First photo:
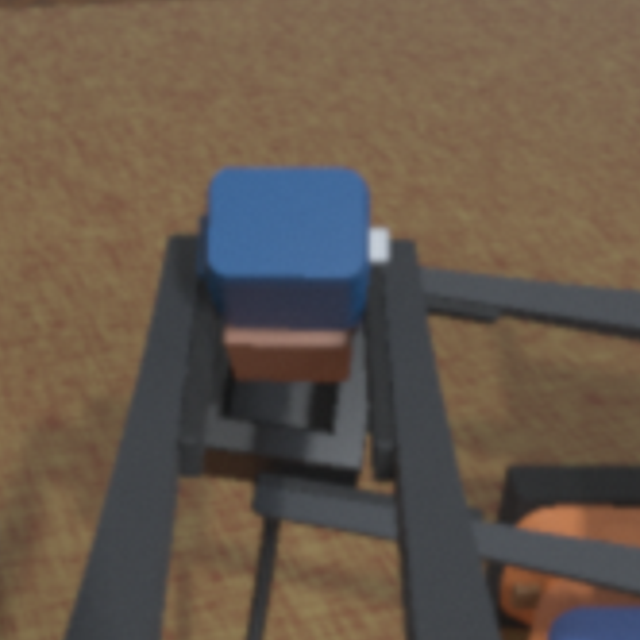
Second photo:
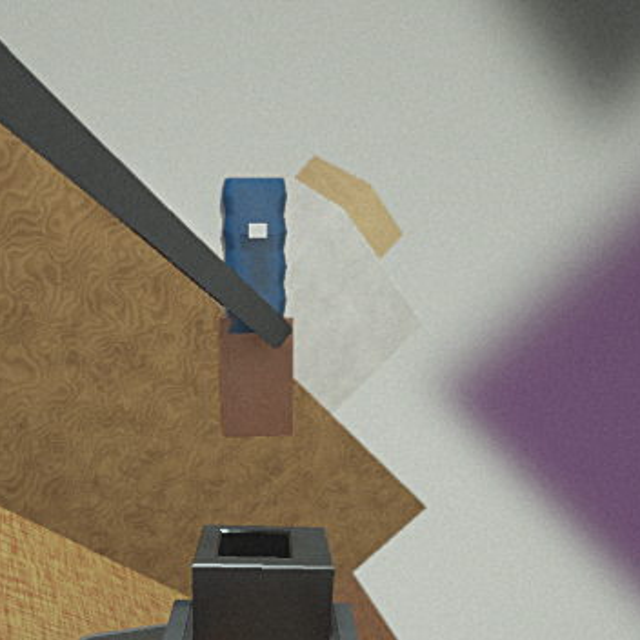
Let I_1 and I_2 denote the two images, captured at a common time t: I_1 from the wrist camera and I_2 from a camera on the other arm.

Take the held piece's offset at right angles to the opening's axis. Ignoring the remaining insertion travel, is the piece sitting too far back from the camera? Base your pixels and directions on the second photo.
No.

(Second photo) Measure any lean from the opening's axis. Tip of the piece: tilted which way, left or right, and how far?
2° to the right

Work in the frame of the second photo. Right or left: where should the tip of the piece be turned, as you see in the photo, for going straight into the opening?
left
